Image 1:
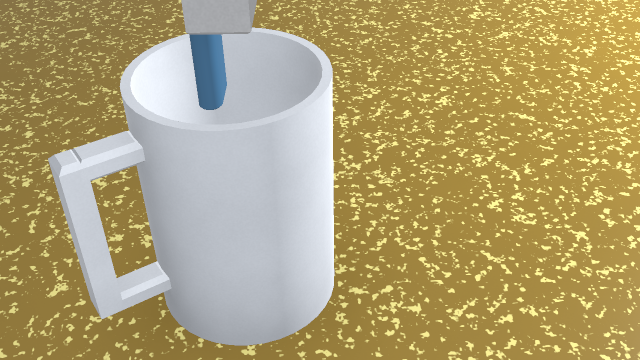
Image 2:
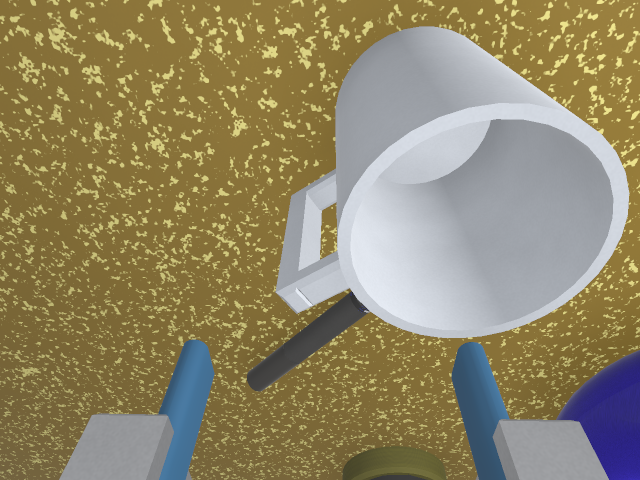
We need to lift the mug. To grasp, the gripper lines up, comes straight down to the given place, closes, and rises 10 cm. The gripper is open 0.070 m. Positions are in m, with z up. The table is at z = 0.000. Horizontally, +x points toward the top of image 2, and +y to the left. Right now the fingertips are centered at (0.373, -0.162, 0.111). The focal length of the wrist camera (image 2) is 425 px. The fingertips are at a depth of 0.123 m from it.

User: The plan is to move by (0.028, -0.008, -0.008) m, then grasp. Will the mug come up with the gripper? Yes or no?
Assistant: No

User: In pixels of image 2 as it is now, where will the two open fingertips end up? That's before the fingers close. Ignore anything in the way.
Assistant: (233, 267) and (498, 268)

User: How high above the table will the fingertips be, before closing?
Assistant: 0.104 m

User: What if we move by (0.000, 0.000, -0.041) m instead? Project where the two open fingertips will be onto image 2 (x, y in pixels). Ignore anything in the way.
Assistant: (237, 270) and (427, 271)

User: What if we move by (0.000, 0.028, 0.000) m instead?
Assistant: (115, 357) and (354, 359)

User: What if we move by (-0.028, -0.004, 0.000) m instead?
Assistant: (235, 414) and (450, 417)

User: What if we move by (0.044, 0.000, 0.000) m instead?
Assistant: (184, 234) and (488, 235)
